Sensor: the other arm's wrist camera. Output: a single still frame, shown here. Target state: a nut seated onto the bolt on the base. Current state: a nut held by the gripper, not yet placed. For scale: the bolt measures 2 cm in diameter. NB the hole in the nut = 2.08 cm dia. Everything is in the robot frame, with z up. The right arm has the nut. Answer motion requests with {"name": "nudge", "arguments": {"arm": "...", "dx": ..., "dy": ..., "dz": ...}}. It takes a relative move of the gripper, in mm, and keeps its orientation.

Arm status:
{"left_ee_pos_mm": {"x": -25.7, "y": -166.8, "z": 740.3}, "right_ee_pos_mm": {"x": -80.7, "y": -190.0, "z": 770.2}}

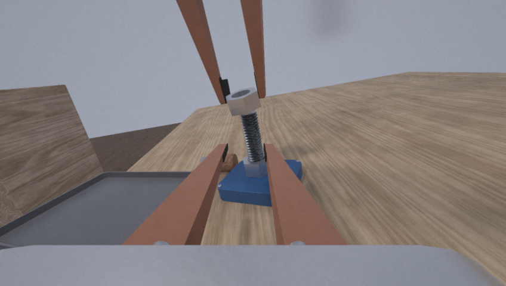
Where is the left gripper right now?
{"x": -25.7, "y": -166.8, "z": 740.3}
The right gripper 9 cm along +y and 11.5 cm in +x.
{"name": "nudge", "arguments": {"arm": "right", "dx": 115.0, "dy": 90.0, "dz": 0.0}}
